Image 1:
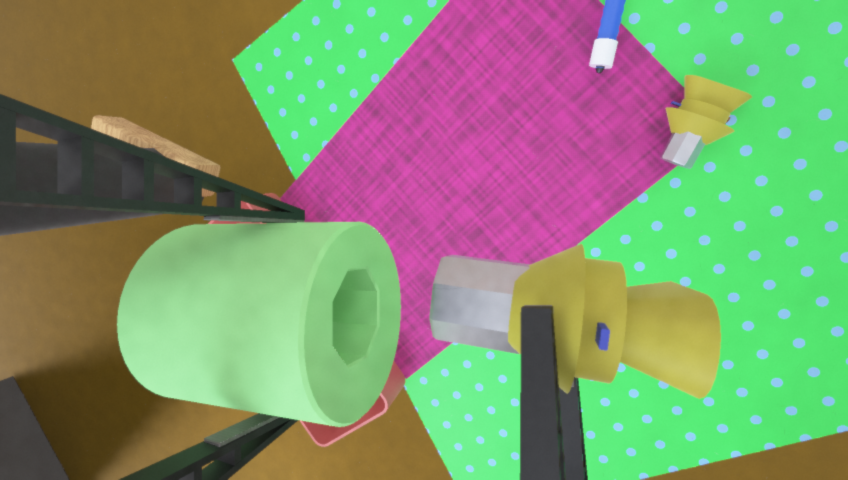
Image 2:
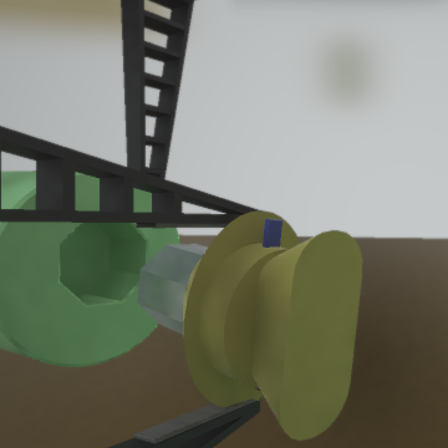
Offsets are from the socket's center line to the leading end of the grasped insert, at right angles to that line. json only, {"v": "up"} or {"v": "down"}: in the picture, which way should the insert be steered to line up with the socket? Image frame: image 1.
{"v": "down"}
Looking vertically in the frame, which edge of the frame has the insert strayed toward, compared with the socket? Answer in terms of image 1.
The top edge
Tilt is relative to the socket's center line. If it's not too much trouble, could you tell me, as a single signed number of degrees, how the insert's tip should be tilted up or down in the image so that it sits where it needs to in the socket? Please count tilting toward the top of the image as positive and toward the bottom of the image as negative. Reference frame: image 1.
-6°
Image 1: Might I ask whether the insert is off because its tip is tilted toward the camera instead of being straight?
Yes
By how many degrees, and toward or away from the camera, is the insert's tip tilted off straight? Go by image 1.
6 degrees, toward the camera.
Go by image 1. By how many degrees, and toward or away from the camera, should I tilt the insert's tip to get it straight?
6 degrees, away from the camera.
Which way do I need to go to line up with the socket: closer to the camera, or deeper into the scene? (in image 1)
Closer to the camera.
